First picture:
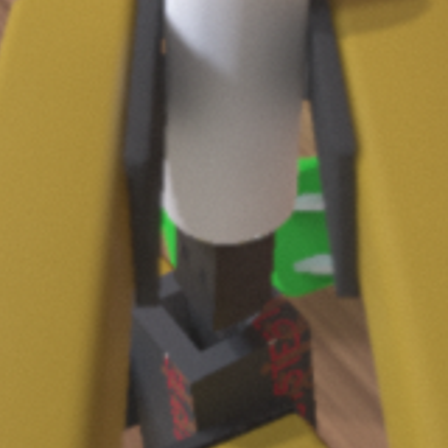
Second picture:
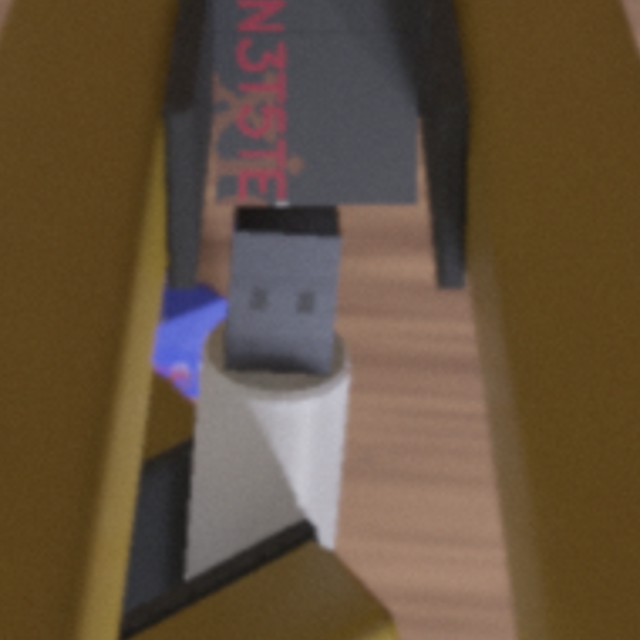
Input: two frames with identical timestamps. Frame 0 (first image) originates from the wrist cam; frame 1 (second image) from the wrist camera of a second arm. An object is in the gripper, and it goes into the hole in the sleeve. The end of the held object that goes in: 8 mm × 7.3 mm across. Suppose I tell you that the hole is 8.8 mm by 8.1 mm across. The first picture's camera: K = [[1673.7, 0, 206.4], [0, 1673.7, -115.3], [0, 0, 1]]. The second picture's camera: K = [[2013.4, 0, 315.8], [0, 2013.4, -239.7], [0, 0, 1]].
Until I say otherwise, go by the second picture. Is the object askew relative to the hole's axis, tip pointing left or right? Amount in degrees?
Right, 4 deg
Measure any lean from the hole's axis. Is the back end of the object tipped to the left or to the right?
left
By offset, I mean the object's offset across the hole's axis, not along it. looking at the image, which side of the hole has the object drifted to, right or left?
left
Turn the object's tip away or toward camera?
away
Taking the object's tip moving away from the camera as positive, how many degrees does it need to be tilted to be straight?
5°
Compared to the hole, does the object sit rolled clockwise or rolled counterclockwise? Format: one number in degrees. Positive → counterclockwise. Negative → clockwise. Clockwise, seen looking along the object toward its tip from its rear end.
-2
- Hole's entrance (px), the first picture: (212, 308)
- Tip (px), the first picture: (225, 294)
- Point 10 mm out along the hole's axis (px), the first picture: (203, 233)
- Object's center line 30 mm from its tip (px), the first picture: (235, 50)
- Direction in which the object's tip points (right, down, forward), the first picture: [-0.02, 0.85, 0.52]
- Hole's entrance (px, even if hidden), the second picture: (316, 168)
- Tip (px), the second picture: (286, 207)
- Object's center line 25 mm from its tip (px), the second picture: (264, 493)
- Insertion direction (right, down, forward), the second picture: [0.00, -0.98, -0.19]
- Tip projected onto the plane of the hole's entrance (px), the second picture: (286, 166)
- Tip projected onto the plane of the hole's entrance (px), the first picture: (228, 319)
